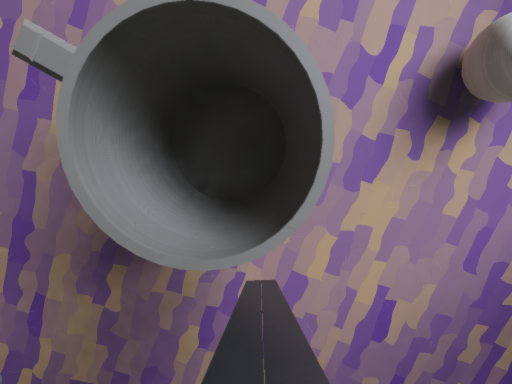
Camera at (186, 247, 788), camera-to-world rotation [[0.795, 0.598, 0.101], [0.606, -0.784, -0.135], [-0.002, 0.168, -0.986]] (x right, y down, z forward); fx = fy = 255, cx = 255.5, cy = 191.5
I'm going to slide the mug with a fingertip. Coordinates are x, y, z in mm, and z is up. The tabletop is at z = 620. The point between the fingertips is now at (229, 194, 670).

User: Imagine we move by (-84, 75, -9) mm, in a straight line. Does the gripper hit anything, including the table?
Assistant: Yes
